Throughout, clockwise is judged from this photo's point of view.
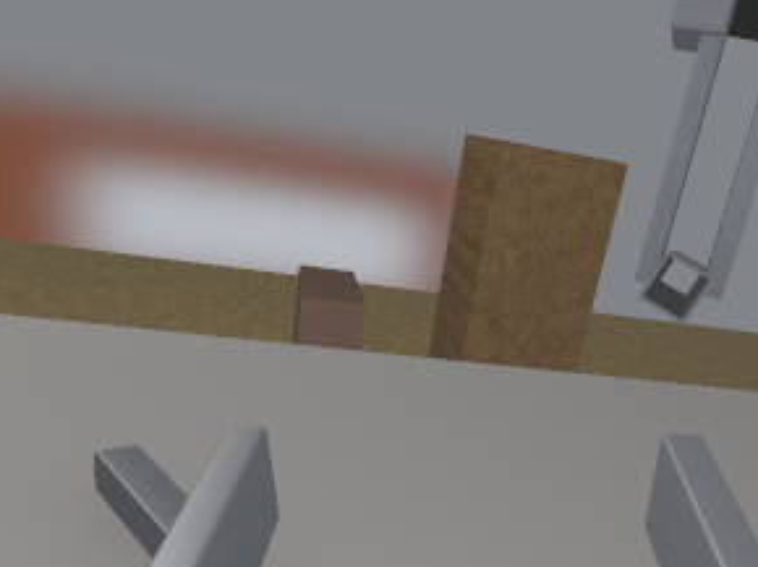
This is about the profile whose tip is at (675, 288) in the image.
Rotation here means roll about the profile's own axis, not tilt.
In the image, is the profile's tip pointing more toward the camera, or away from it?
Toward
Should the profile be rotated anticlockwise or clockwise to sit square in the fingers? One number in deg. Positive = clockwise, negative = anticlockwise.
-18
